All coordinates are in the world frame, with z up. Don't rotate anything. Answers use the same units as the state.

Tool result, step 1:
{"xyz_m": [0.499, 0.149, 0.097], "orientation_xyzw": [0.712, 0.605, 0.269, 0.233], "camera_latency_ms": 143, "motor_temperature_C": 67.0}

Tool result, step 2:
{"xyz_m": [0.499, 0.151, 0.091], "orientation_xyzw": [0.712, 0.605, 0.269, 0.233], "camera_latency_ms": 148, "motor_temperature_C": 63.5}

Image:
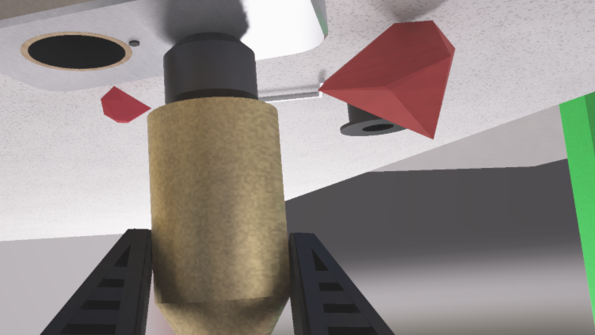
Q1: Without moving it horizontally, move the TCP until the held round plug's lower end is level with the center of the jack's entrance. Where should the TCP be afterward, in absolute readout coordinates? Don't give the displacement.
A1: [0.499, 0.151, 0.091]
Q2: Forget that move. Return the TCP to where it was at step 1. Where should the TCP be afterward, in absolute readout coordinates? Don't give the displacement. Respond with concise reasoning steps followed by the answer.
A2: Now at [0.499, 0.151, 0.091]
Move by [0.000, -0.002, 0.006]
x: 0.499 + 0.000 = 0.499
y: 0.151 - 0.002 = 0.149
z: 0.091 + 0.006 = 0.097
So: [0.499, 0.149, 0.097]
